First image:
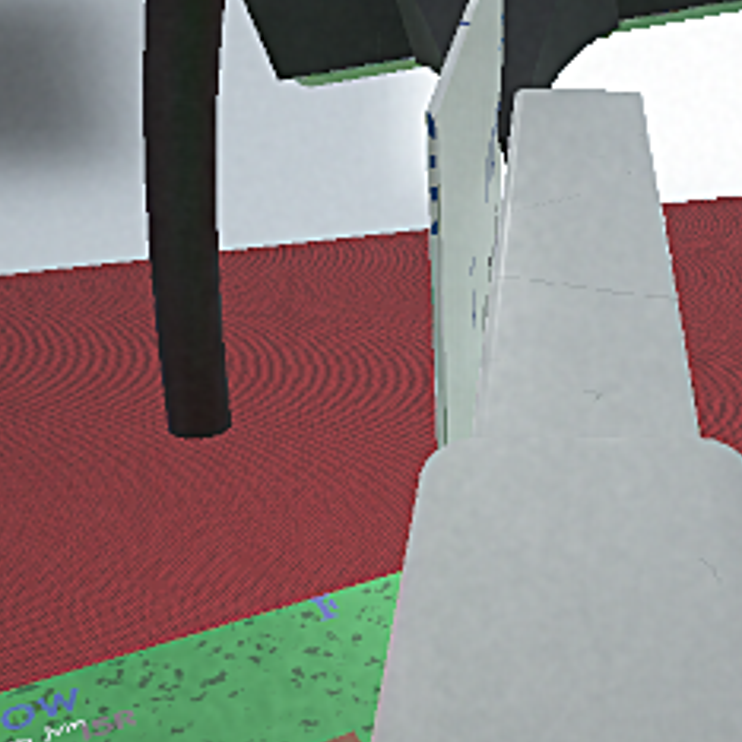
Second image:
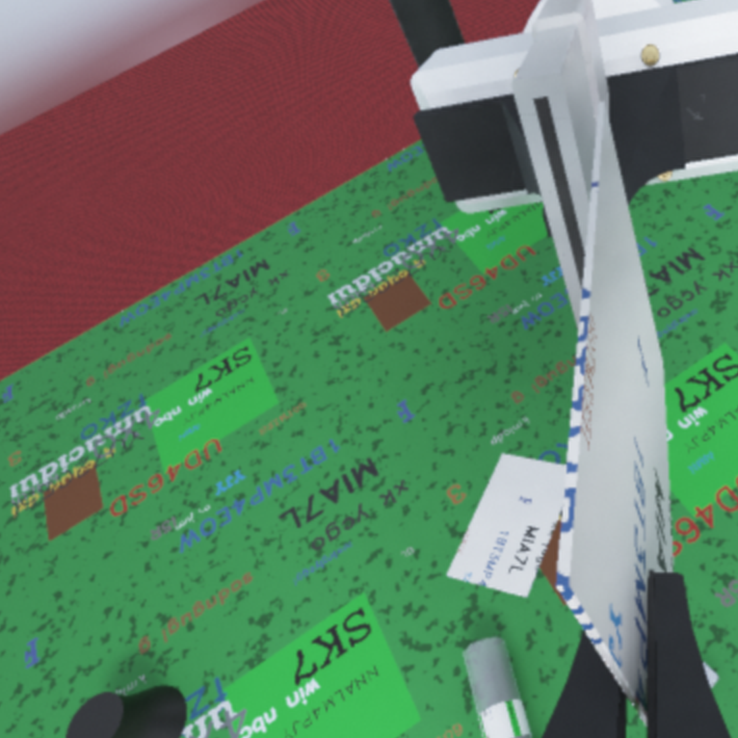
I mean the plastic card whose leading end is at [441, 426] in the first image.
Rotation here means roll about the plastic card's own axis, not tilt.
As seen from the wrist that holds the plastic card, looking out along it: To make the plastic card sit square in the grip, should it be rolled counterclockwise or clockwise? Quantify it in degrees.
Clockwise, 13°
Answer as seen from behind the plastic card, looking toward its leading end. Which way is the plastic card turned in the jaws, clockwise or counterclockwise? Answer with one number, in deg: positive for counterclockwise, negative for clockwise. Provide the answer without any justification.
13
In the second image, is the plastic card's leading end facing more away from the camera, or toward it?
Away
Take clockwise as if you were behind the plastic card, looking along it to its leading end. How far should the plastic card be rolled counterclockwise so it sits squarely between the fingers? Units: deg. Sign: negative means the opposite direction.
-13
